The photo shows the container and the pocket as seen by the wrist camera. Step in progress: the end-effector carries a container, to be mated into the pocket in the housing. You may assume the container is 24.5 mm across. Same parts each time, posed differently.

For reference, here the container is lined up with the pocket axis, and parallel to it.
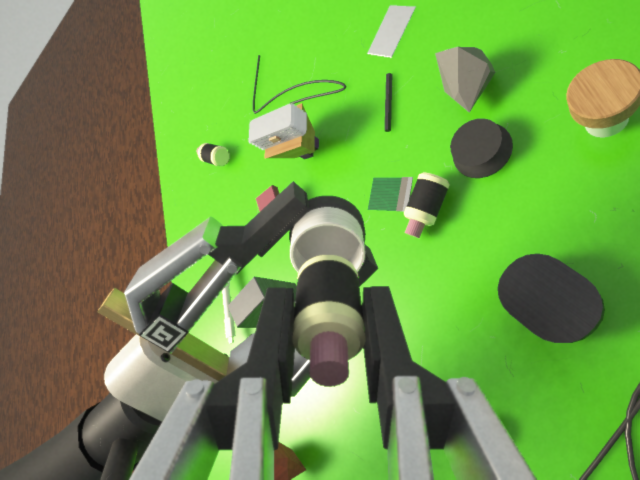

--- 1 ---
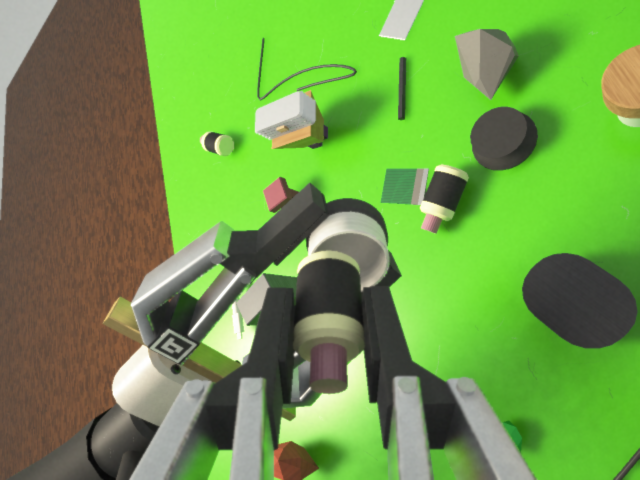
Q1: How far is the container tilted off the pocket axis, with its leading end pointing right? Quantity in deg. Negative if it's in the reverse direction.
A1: 1.1
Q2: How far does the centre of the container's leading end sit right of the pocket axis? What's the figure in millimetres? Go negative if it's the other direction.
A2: -8.2
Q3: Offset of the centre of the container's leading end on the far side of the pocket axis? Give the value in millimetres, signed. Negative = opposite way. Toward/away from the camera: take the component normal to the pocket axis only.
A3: -1.2
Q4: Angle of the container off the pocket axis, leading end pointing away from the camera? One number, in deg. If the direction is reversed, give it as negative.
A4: -12.1
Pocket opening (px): (348, 264)
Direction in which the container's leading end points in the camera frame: [0.01, -0.73, 0.68]

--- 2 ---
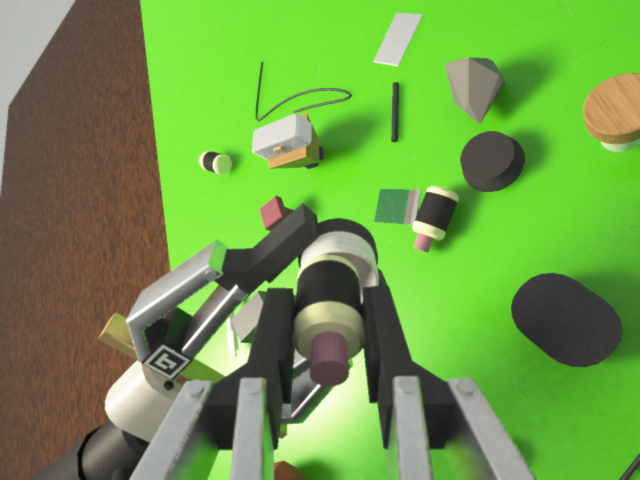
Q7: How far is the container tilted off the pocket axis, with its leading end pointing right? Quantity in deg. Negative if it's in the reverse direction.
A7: 0.0
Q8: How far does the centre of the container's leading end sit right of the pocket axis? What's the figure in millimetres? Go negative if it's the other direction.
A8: -4.6
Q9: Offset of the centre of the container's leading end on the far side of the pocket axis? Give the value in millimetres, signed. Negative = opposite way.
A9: -5.2
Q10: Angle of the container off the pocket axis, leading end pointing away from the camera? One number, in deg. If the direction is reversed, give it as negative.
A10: 0.0
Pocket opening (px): (339, 282)
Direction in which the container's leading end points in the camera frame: [0.01, -0.54, 0.84]

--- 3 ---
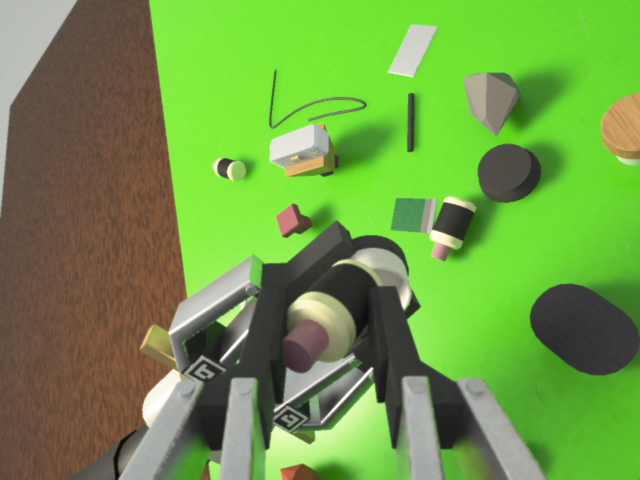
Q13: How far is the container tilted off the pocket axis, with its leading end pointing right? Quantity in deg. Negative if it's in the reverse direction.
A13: 25.8
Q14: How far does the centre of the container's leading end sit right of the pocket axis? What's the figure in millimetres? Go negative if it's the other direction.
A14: -6.6
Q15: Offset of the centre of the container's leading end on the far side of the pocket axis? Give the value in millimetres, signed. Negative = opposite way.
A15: -14.2
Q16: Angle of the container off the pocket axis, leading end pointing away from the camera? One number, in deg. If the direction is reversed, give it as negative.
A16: 12.9
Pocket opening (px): (373, 296)
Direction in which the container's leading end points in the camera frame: [0.47, -0.36, 0.80]

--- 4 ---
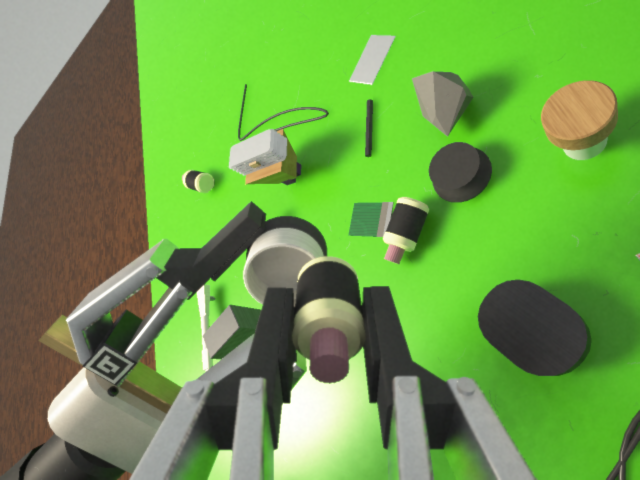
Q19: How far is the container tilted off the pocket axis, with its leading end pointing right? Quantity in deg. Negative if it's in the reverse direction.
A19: 0.0
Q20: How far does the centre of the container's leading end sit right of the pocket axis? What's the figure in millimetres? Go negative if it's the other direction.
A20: 18.1
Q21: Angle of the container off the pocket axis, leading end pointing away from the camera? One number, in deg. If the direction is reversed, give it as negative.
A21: 0.0
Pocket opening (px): (283, 279)
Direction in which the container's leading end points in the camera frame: [0.01, -0.47, 0.88]

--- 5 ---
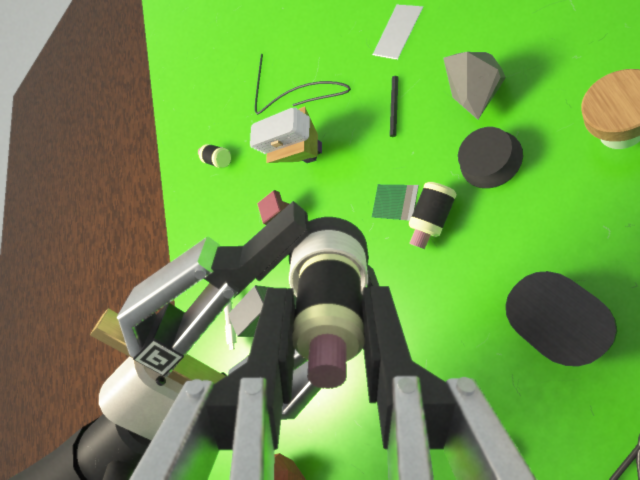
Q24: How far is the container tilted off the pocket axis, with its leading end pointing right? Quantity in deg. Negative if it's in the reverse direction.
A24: 1.2
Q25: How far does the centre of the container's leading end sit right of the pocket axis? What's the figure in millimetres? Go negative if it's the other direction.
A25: 0.6
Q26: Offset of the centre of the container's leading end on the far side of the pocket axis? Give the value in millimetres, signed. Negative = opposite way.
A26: -5.5
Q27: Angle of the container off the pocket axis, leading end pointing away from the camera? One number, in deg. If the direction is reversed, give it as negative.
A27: -1.8
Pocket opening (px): (328, 281)
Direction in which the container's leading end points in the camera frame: [0.04, -0.58, 0.81]
